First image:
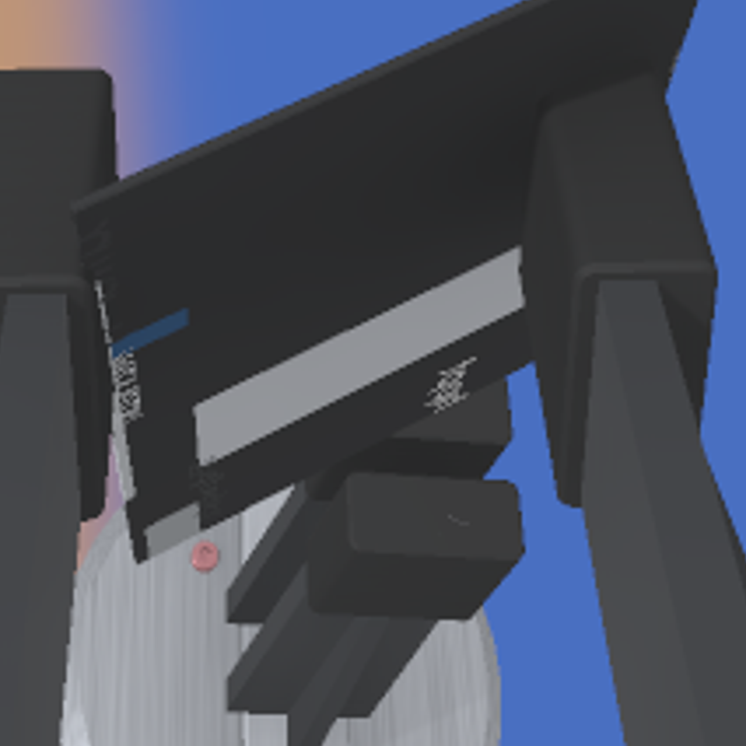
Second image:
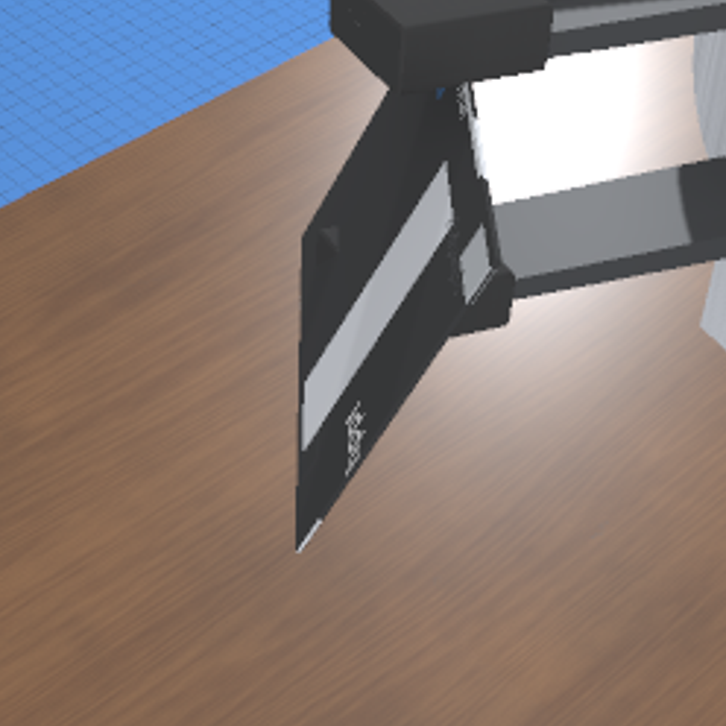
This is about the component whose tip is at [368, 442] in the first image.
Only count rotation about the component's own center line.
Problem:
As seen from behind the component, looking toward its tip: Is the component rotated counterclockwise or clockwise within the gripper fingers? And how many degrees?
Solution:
25 degrees counterclockwise
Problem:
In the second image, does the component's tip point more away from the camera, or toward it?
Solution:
toward
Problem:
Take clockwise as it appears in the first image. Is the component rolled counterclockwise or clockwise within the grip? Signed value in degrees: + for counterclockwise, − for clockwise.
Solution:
+25
